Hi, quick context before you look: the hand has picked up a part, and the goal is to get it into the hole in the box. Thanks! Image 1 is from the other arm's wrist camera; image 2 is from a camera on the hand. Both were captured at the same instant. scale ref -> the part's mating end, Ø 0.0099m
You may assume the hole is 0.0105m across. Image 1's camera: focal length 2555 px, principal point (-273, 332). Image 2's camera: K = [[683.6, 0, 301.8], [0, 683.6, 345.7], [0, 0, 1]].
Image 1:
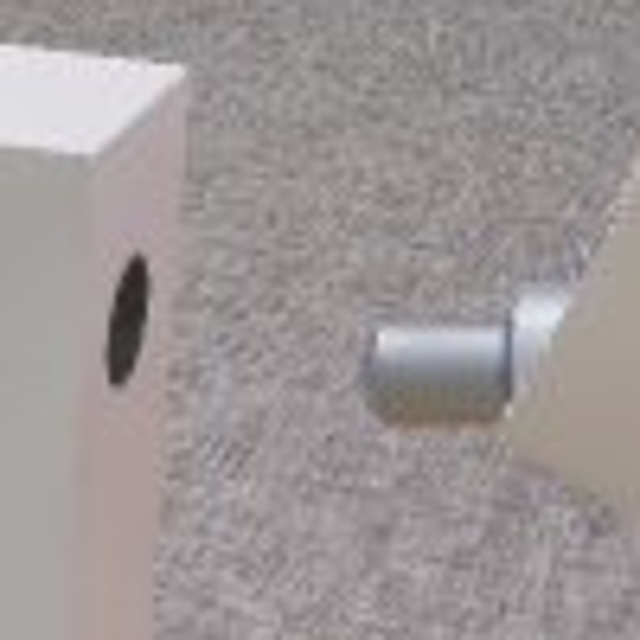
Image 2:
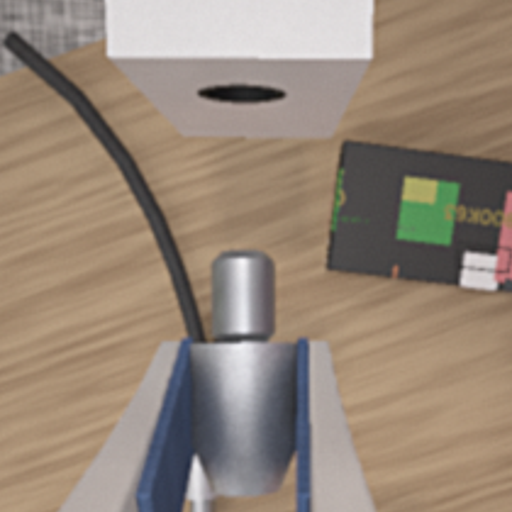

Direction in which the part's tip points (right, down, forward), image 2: [-0.02, -1.00, 0.00]
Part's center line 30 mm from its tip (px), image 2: (245, 447)
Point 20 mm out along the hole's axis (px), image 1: (336, 354)
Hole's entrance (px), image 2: (242, 94)
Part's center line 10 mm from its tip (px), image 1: (481, 371)
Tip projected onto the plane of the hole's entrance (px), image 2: (240, 95)
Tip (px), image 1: (370, 370)
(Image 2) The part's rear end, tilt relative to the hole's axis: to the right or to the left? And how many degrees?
0°
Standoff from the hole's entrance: 23.3 mm
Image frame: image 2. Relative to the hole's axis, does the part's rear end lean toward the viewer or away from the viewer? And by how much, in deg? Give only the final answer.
Toward, 9°
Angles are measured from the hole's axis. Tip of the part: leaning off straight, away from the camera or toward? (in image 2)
Away
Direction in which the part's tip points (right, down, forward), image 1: [-0.90, -0.01, 0.44]
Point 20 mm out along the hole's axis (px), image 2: (243, 231)
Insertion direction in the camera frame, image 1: [-0.90, -0.16, 0.40]
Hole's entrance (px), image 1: (128, 320)
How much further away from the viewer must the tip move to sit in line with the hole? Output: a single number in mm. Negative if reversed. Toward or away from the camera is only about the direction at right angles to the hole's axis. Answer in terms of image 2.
-0.9
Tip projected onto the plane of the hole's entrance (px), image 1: (126, 330)
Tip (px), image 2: (242, 252)
